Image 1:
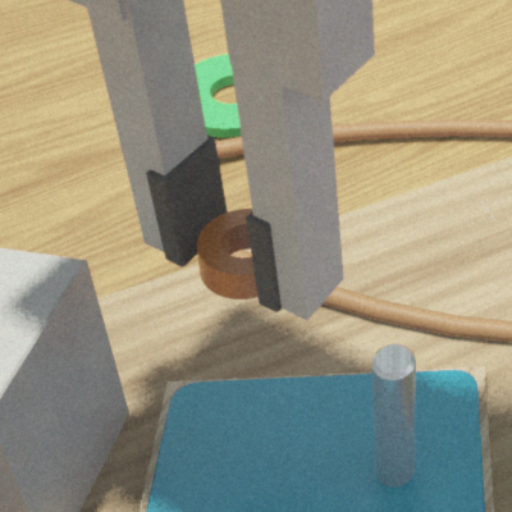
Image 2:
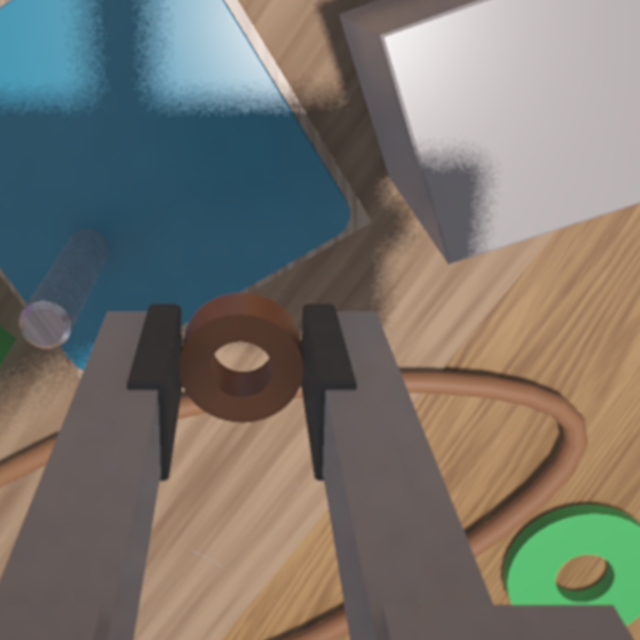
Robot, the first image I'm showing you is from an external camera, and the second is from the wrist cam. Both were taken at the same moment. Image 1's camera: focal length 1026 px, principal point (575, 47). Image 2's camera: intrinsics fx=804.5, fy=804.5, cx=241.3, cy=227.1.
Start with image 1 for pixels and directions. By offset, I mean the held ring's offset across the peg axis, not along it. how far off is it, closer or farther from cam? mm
farther, 24.4 mm
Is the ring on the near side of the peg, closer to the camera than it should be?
No
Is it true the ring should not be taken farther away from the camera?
Yes
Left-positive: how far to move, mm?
-33.9 mm
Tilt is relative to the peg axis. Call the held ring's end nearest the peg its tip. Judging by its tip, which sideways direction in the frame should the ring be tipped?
Right
